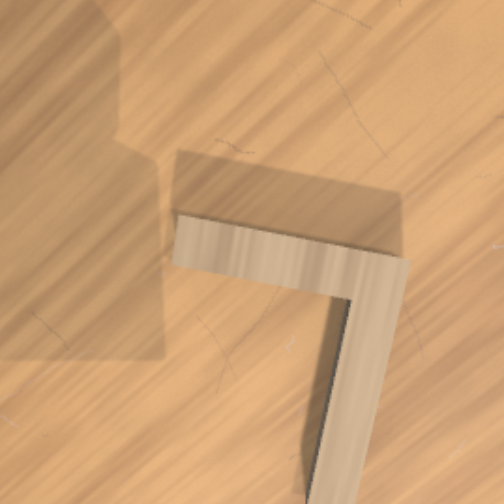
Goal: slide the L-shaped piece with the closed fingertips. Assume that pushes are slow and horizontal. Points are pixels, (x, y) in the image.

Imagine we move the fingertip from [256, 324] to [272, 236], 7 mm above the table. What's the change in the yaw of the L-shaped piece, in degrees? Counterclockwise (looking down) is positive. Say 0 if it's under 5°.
-15
